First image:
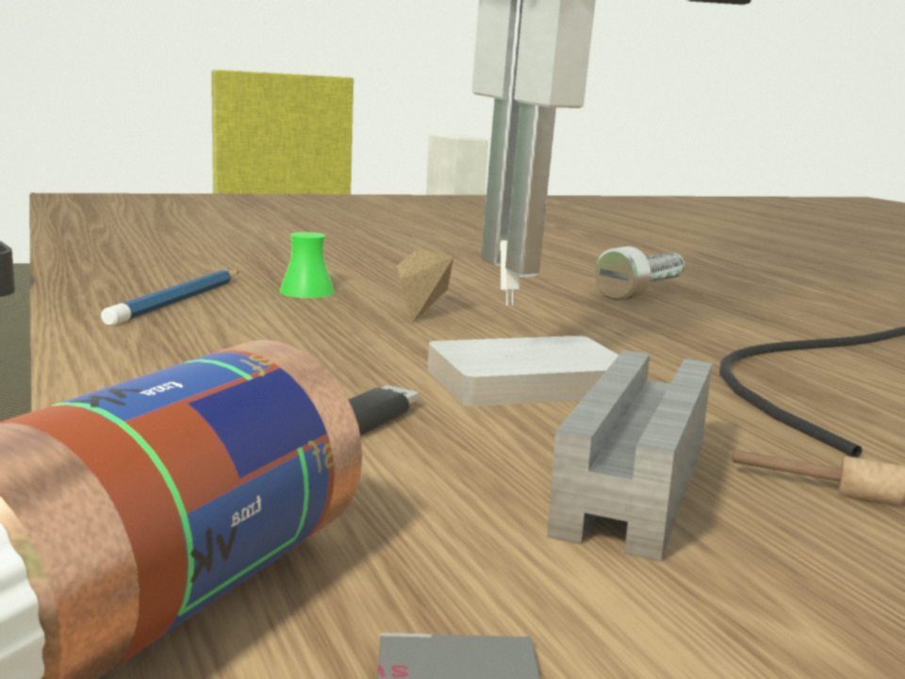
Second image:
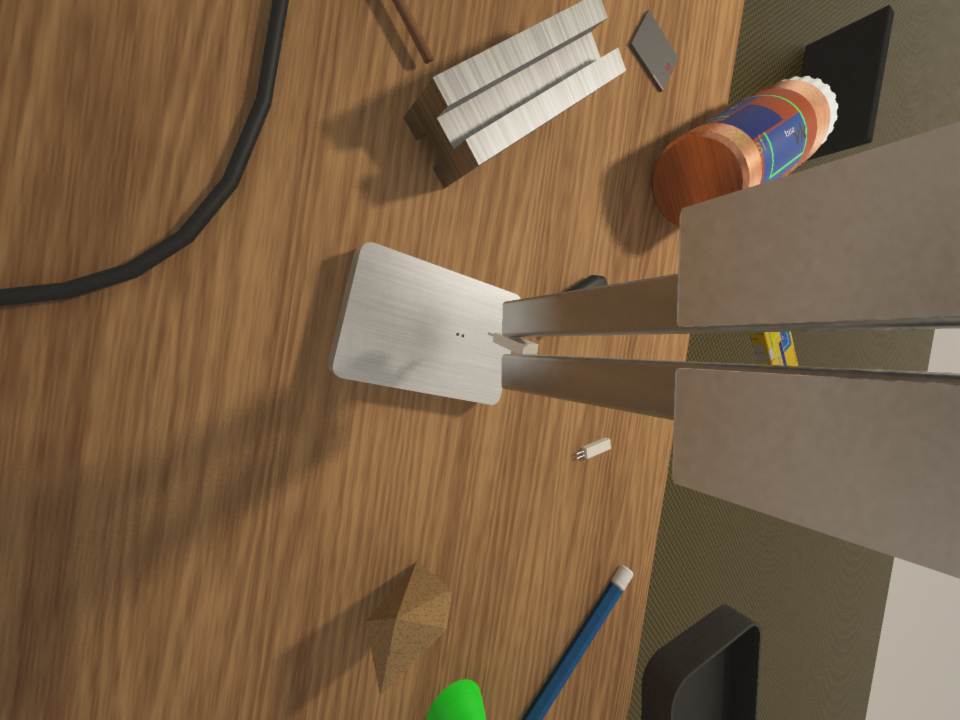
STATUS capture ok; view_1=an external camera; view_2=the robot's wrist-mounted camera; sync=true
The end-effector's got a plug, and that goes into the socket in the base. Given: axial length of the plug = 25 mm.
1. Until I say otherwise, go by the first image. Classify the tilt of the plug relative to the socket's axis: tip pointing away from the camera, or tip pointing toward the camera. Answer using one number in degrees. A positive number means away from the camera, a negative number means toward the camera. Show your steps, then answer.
Tip at (510, 305)
10 mm back along its center line: (509, 279)
If it were straight, that would be at (511, 280)
The difference has a component of 0.8 px away from the camera
At about 0.49 px/mm, that's 0.8 / 0.49 = 1.6 mm
Its back end leans asin(1.6 / 10) = 9° that way, so its tip points toward the camera
Answer: -9

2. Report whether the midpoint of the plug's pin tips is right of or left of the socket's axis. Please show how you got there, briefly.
Tip at (510, 305), socket at (508, 356)
Gap along the axis ≈ 21.3 mm
Pushed straight in, it lands at (506, 357)
Its miss has a component of 2.4 px left
Scale that way ≈ 2.51 px/mm
Offset = 2.4 / 2.51 = 1.0 mm
Answer: Left

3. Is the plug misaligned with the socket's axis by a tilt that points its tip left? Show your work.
Tip at (510, 305)
10 mm back along its center line: (509, 279)
If it were straight, that would be at (511, 280)
The difference has a component of 1.9 px left
At about 2.57 px/mm, that's 1.9 / 2.57 = 0.7 mm
Its back end leans asin(0.7 / 10) = 4° that way, so its tip points right
Answer: No
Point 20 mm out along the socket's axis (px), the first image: (512, 307)
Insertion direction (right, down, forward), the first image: [-0.05, 0.97, 0.25]
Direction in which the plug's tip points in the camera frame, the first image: [0.01, 1.00, 0.10]
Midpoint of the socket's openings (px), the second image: (460, 335)
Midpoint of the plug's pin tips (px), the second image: (491, 333)
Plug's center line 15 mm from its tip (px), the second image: (513, 342)
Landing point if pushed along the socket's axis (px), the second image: (465, 331)
